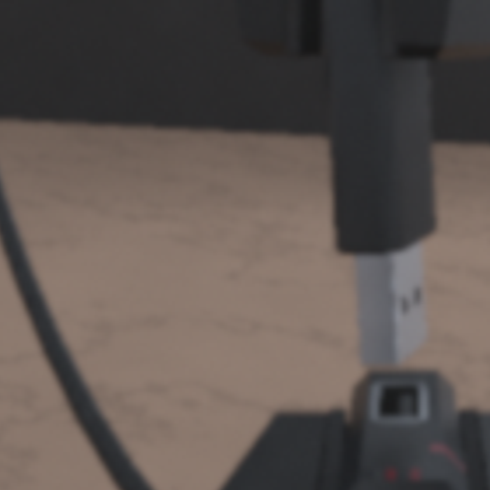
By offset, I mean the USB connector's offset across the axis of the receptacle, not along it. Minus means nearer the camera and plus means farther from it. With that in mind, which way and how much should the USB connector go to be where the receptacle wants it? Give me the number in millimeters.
+4.0 mm
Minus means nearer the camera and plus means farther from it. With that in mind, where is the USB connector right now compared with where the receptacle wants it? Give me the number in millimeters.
-4.0 mm
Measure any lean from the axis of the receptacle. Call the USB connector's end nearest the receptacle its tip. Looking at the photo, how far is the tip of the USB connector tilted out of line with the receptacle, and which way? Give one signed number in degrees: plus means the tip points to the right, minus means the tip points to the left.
4°
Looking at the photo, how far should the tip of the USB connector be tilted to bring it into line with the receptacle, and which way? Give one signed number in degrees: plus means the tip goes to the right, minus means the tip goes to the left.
-4°
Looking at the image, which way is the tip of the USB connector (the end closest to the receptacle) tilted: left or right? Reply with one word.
right
